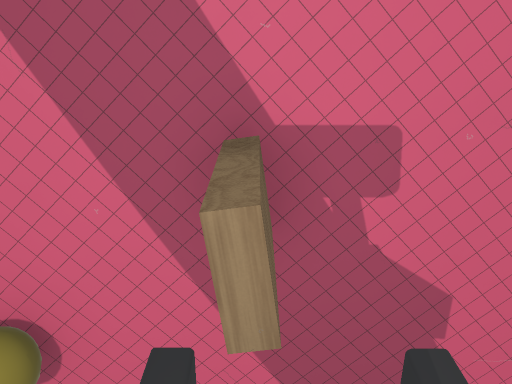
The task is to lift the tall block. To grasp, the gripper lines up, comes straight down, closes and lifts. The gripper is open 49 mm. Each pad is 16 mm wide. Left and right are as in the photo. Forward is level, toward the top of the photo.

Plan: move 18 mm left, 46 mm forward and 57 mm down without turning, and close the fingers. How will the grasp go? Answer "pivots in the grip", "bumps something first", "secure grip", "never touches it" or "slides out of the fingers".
never touches it

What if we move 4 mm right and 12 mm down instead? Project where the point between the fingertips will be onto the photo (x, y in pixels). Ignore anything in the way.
(308, 345)

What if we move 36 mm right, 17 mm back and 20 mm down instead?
(410, 373)

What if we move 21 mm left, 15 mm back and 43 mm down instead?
(224, 318)
